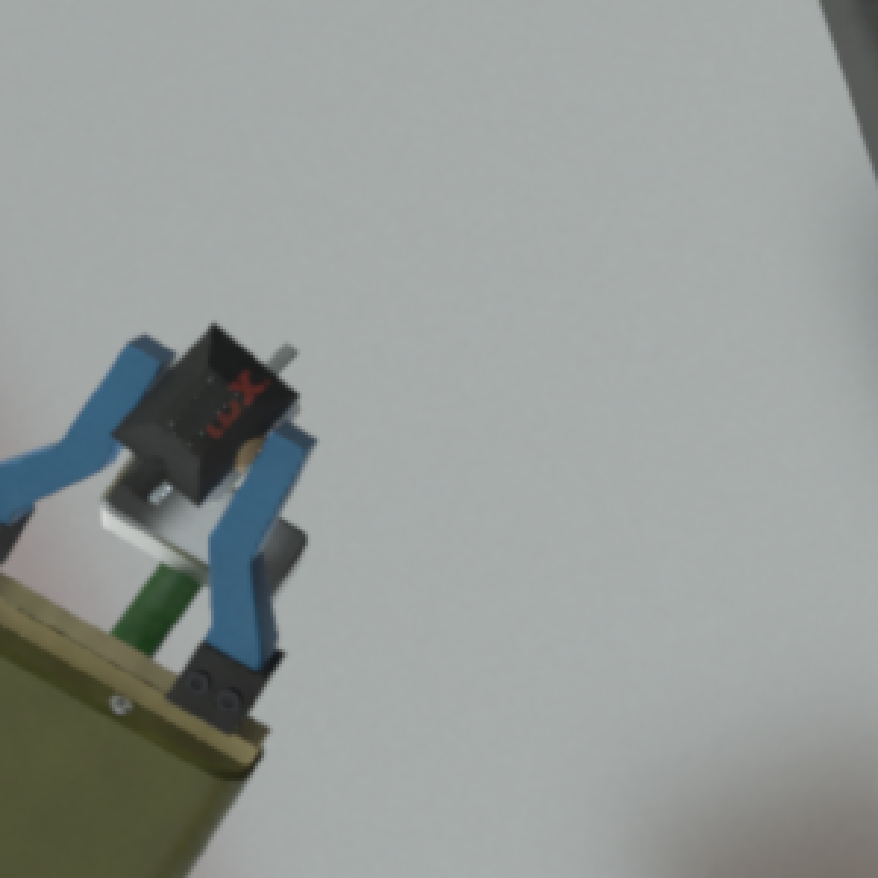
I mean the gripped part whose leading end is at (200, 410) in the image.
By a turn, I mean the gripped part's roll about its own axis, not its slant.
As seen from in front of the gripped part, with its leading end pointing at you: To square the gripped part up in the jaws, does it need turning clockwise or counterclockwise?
counterclockwise
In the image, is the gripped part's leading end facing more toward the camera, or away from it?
toward
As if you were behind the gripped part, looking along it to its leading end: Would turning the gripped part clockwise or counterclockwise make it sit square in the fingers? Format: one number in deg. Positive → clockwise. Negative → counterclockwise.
9.1
